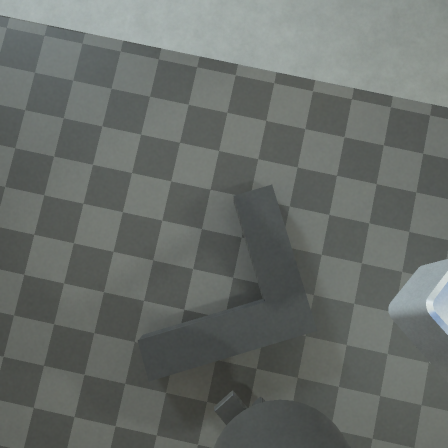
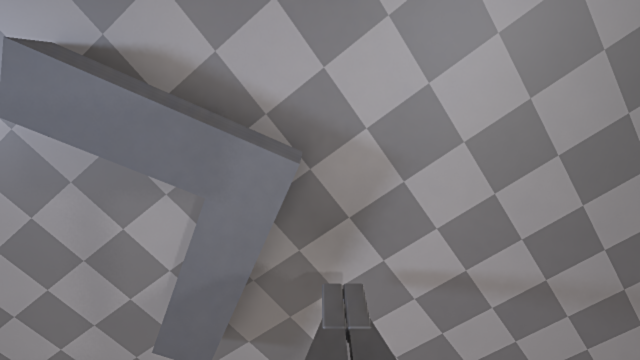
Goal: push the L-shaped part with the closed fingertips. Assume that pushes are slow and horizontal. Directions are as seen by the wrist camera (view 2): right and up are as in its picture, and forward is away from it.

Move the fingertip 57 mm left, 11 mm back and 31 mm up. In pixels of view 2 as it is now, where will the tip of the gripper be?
(213, 230)

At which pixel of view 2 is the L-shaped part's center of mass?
(190, 210)

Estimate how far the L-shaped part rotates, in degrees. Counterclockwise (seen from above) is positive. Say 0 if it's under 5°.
0

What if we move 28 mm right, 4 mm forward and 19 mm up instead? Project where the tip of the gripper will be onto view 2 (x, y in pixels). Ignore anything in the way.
(398, 249)
